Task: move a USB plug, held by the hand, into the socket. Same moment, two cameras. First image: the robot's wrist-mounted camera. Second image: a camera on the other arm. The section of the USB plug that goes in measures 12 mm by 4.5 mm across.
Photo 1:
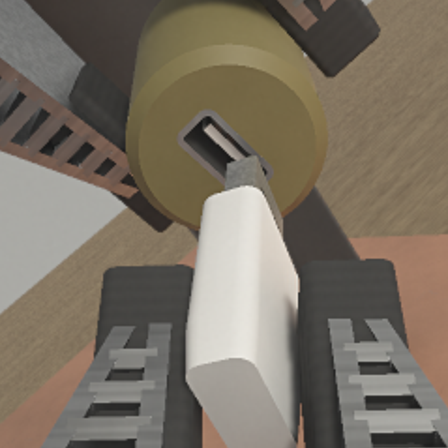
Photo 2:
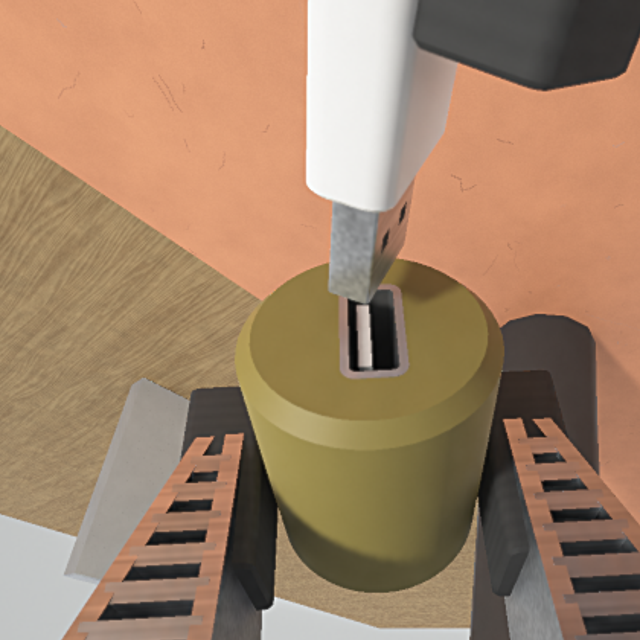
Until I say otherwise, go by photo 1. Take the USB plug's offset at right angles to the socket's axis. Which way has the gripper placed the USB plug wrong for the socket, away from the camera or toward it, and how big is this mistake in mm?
Away from the camera, 5 mm.
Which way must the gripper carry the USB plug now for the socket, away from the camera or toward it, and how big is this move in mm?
Toward the camera, 5 mm.
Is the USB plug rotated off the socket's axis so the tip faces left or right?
Right
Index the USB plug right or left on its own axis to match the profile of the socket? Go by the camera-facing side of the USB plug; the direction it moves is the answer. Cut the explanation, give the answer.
Left
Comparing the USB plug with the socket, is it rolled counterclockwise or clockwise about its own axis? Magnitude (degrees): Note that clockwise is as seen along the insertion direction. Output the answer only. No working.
23.0° clockwise
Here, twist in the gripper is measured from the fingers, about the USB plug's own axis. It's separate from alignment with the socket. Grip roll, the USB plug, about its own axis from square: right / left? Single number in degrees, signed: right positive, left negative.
-18.9
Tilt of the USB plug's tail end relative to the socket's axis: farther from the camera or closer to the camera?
Farther
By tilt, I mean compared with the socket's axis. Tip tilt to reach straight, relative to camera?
4.4° away from the camera.
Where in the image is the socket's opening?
[226, 156]
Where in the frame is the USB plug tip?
[255, 192]
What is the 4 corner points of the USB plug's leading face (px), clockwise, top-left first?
[226, 162], [256, 153], [283, 221], [255, 229]
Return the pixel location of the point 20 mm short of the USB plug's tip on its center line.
[251, 283]
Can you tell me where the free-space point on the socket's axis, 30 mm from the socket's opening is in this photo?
[237, 276]
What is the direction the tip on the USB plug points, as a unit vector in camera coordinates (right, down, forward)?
[0.05, -0.71, 0.71]
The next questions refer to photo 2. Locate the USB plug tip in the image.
[368, 267]
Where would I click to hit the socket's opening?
[372, 328]
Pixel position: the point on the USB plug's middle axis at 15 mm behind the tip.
[383, 125]
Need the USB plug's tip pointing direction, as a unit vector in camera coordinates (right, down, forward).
[-0.11, 0.58, 0.80]
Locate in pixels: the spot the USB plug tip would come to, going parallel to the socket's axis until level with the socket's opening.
[369, 293]
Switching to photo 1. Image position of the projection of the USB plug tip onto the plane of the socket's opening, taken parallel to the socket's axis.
[254, 181]
